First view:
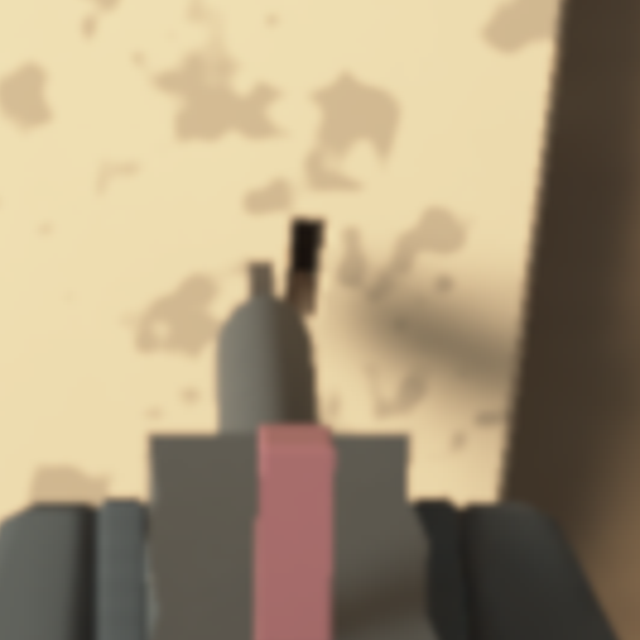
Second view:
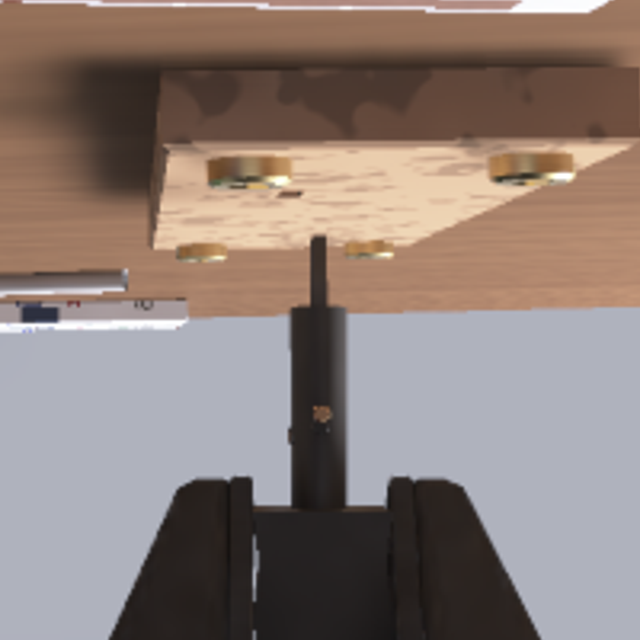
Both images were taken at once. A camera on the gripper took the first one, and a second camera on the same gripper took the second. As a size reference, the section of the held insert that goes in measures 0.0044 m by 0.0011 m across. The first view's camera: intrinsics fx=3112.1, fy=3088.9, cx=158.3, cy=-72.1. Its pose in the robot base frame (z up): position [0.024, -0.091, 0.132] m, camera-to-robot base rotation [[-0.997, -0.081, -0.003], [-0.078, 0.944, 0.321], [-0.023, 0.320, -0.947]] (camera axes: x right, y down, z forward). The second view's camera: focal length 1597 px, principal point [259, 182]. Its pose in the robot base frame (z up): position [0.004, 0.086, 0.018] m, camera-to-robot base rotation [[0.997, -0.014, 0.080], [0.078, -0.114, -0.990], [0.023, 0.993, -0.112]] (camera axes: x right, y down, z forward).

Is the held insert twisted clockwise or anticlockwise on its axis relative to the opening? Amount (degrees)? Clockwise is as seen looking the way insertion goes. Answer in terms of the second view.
4° anticlockwise

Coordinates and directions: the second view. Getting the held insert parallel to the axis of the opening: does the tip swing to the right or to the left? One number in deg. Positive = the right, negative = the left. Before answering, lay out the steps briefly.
Tip at [318, 238]
20 mm back along its center line: [319, 509]
If it were straight, that would be at [325, 508]
The difference has a component of 6.0 px to the left
At about 13.61 px/mm, that's 6.0 / 13.61 = 0.4 mm
Its rear end leans asin(0.4 / 20) = 1° that way, so its tip points to the right
Answer: -1

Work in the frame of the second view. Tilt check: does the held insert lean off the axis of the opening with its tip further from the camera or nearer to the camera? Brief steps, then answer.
If it were straight, the held insert would be seen about 86° from end-on
It's seen about 83° from end-on
Its rear end leans 86 - 83 = 3° nearer to the camera, so its tip points further from the camera
Answer: further
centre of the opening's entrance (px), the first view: [305, 268]
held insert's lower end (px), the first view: [260, 303]
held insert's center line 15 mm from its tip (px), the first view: [272, 483]
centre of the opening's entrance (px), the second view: [290, 194]
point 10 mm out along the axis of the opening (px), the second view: [293, 327]
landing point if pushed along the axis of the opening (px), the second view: [317, 193]
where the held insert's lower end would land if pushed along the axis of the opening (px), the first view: [260, 270]
